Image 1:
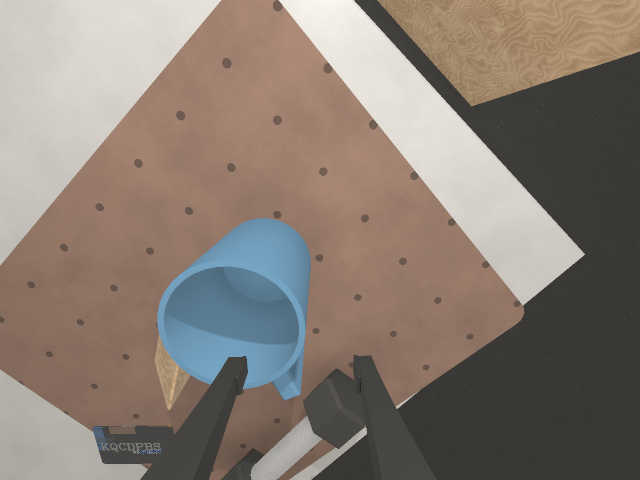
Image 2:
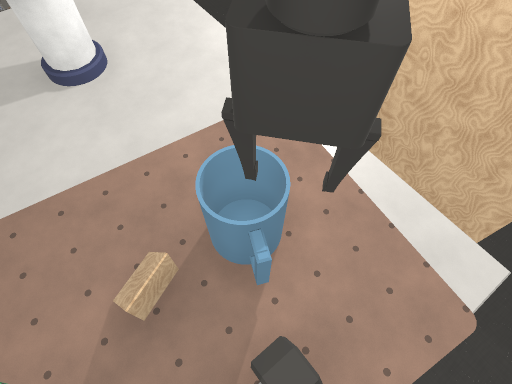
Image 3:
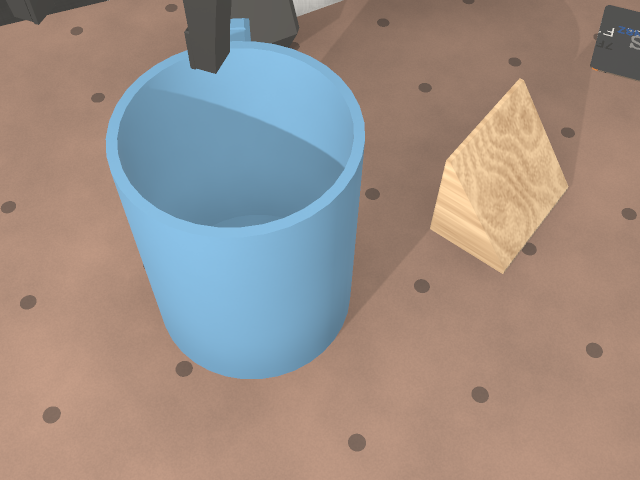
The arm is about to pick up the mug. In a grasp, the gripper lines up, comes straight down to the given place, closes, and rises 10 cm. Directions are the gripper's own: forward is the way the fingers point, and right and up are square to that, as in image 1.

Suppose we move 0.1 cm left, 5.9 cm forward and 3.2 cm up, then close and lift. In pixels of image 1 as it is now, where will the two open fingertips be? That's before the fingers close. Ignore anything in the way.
[264, 259] and [343, 258]

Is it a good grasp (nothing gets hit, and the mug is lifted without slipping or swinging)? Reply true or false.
true
